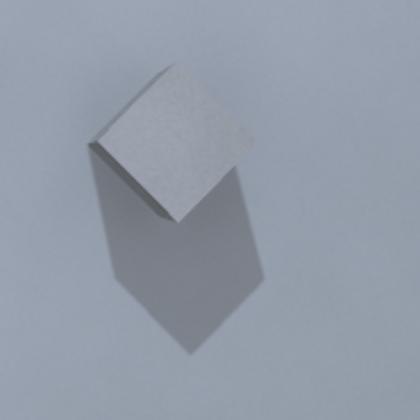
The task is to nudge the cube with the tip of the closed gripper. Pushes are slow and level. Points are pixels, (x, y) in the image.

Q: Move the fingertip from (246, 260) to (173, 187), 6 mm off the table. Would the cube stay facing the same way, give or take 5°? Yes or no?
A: No
